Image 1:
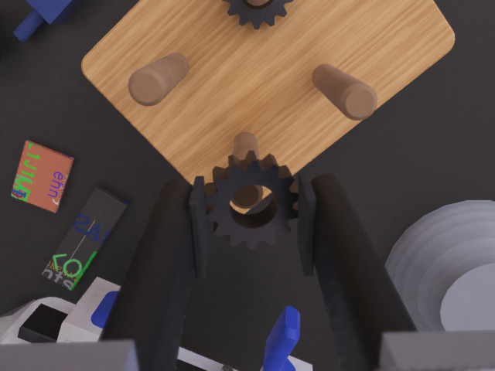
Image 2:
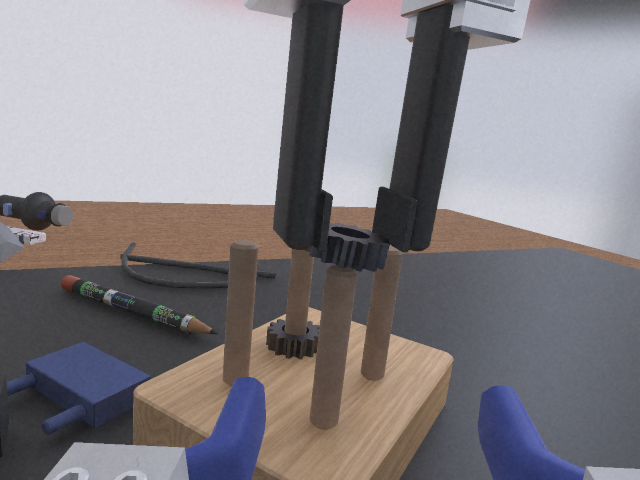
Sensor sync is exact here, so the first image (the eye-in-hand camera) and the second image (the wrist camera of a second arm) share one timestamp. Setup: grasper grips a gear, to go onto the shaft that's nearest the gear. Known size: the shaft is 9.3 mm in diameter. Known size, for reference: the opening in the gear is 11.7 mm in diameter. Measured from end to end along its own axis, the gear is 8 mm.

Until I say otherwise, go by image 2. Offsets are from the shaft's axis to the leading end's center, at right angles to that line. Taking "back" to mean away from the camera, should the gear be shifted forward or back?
forward
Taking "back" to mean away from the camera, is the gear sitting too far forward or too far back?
too far back
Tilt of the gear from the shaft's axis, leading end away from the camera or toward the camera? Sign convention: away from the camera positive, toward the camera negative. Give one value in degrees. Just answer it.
0
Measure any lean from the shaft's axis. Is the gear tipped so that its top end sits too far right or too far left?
right
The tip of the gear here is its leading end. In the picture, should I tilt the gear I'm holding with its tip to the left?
No
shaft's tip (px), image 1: (245, 194)
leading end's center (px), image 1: (250, 194)
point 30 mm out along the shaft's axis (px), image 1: (246, 250)
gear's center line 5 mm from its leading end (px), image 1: (252, 202)
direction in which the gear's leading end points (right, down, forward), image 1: [-0.10, -0.39, 0.91]
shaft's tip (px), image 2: (341, 268)
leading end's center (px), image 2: (344, 257)
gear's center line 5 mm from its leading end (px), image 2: (348, 241)
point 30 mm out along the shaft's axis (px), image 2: (354, 165)
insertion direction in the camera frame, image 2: [-0.10, 0.97, 0.22]
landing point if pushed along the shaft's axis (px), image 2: (343, 267)
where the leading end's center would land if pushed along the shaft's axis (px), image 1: (250, 189)
